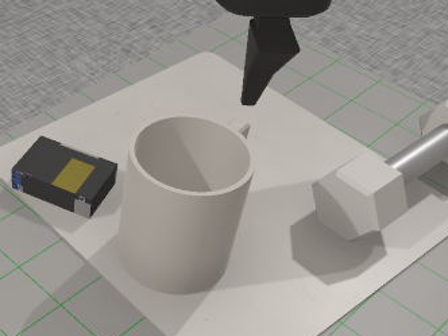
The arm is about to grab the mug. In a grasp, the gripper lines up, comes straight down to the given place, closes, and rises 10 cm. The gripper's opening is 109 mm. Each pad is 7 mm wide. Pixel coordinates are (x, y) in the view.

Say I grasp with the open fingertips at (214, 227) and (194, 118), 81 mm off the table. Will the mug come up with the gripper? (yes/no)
yes
